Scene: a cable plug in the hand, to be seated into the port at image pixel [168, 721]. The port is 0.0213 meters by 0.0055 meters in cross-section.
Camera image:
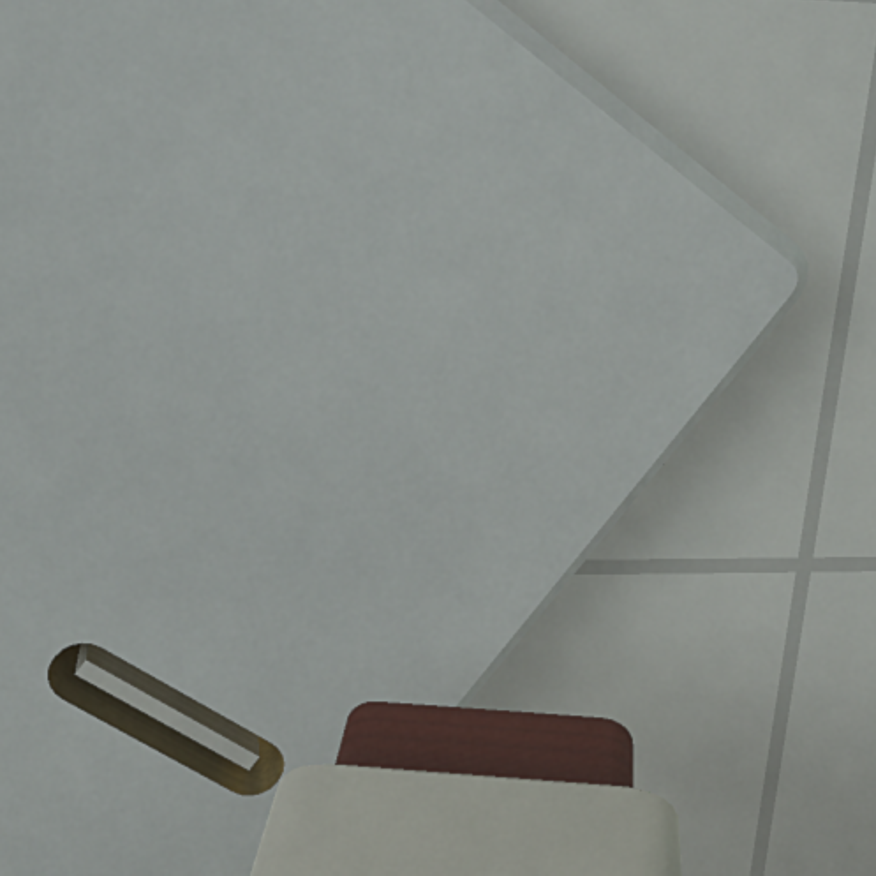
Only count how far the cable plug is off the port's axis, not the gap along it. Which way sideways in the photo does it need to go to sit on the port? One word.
left

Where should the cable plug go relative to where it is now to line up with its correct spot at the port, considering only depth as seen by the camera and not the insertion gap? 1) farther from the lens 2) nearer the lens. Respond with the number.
1

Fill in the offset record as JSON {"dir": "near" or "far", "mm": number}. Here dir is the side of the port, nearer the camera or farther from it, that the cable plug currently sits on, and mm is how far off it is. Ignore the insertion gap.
{"dir": "near", "mm": 3.4}

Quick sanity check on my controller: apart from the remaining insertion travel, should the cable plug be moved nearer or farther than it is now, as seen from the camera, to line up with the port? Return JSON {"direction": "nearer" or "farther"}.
{"direction": "farther"}

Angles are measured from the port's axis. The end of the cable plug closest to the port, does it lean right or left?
It leans right.

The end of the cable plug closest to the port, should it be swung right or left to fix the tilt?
It should be swung left.

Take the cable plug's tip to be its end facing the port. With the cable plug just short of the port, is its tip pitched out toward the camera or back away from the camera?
Out toward the camera

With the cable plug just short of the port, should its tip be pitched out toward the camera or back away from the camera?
Back away from the camera

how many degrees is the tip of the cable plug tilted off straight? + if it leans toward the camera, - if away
+7.0°

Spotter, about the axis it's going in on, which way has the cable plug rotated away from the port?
Counterclockwise
